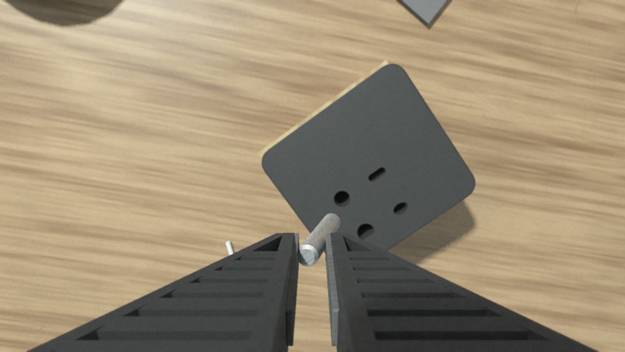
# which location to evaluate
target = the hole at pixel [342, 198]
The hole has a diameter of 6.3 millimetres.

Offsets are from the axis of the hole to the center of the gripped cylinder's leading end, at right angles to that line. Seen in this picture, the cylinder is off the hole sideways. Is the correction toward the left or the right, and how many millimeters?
Toward the right, 5.7 mm

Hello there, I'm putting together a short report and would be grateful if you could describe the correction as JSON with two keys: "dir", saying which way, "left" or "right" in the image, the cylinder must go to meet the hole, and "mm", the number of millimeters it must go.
{"dir": "right", "mm": 5.7}

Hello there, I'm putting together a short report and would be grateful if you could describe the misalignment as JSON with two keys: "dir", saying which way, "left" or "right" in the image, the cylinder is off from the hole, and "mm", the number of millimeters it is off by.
{"dir": "left", "mm": 5.7}

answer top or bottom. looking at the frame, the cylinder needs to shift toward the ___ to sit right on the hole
bottom

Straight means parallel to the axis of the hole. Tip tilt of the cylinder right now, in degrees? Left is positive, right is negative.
-14°
